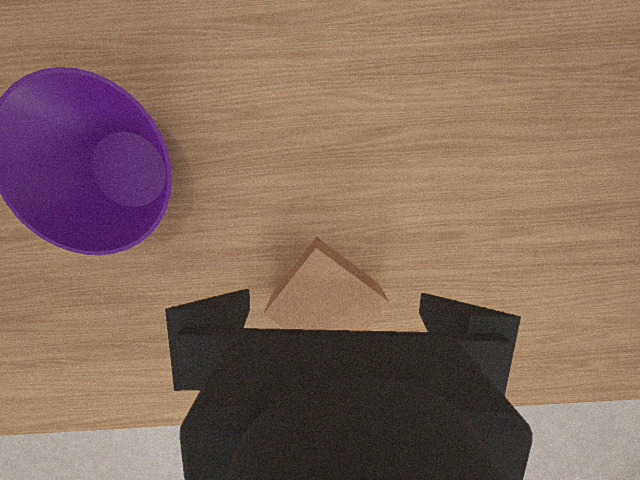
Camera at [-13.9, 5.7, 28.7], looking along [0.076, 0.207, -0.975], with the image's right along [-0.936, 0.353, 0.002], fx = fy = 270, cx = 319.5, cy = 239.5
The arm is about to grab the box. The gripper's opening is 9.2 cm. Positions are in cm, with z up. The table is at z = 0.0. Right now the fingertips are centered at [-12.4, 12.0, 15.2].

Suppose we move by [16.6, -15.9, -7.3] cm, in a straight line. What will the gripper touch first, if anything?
Nothing

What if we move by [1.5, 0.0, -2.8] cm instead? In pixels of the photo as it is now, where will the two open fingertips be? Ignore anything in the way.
[240, 287] and [382, 290]

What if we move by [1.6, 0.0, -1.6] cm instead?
[232, 296] and [385, 299]

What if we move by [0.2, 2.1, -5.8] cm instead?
[277, 291] and [397, 294]

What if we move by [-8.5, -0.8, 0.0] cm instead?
[396, 231] and [575, 236]

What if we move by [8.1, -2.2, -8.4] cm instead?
[177, 265] and [285, 267]

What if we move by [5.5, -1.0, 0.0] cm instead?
[149, 315] and [317, 319]

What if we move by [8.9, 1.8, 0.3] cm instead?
[118, 380] and [279, 383]

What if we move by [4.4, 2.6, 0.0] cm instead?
[197, 364] and [358, 367]
